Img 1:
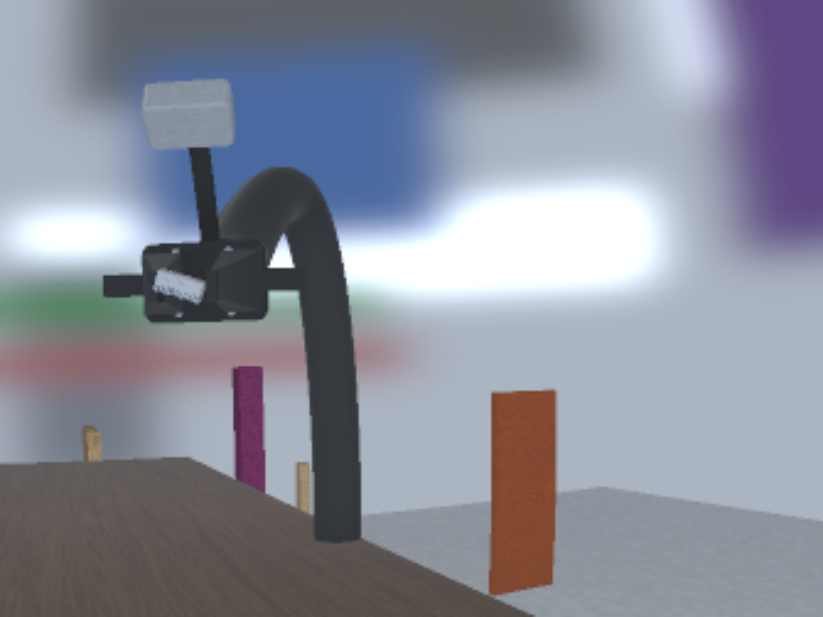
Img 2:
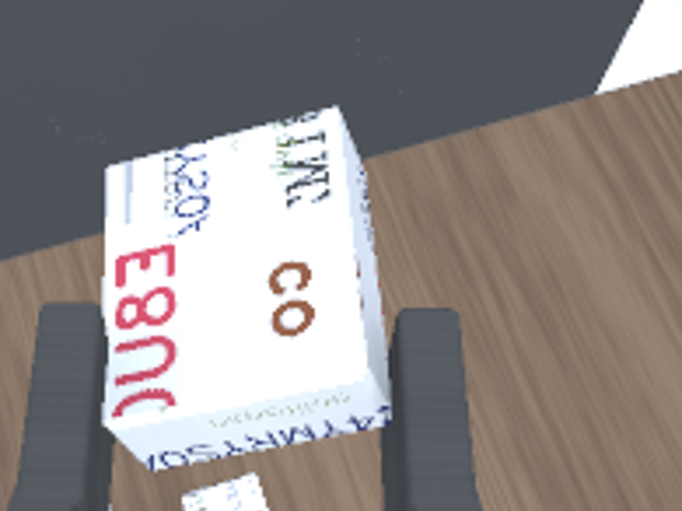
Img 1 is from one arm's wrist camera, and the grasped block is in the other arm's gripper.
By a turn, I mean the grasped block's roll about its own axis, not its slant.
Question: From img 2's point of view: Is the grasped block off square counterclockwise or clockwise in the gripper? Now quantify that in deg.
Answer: 20° counterclockwise
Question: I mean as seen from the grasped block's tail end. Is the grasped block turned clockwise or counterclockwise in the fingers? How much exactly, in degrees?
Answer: 20° counterclockwise
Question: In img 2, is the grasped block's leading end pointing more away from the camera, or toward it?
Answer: away
